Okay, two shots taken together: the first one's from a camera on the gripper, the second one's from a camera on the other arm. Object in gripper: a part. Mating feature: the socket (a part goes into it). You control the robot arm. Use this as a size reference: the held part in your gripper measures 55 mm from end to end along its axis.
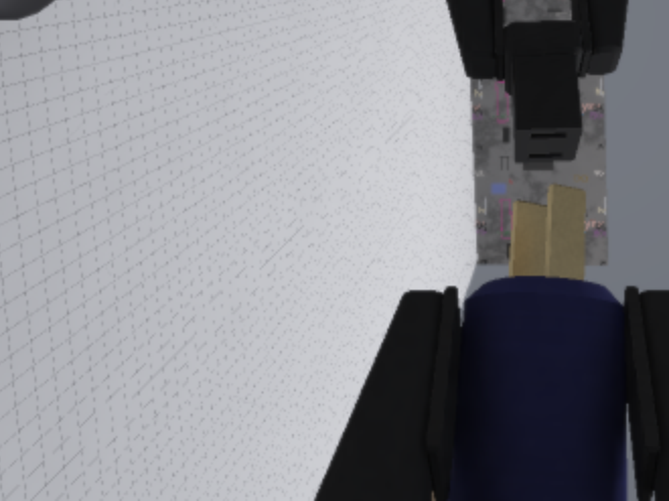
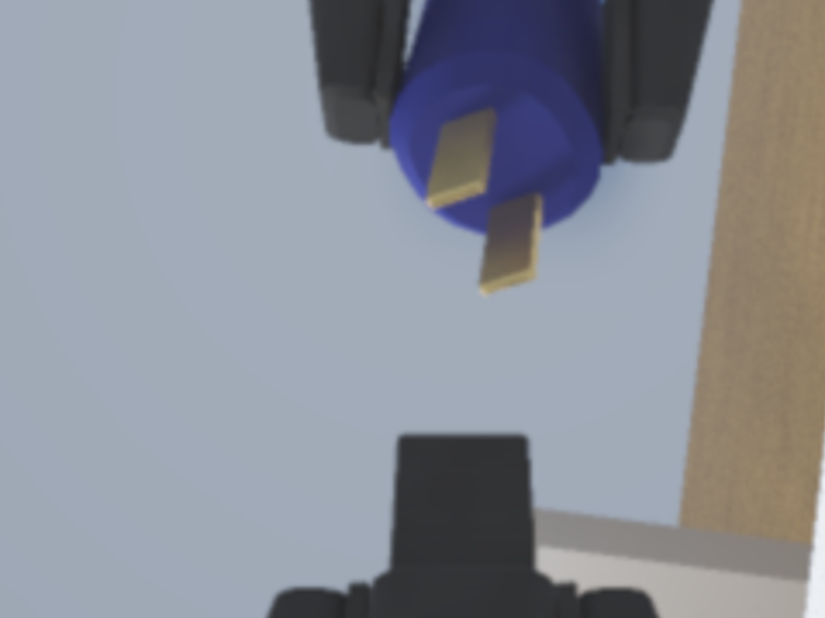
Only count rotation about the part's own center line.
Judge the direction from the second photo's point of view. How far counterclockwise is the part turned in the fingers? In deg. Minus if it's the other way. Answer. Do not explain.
28.9
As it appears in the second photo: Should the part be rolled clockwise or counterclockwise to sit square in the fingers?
clockwise
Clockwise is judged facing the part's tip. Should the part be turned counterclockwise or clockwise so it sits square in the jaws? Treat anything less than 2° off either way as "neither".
clockwise
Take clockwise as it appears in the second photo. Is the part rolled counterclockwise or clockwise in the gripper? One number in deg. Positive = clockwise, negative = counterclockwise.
-28.9
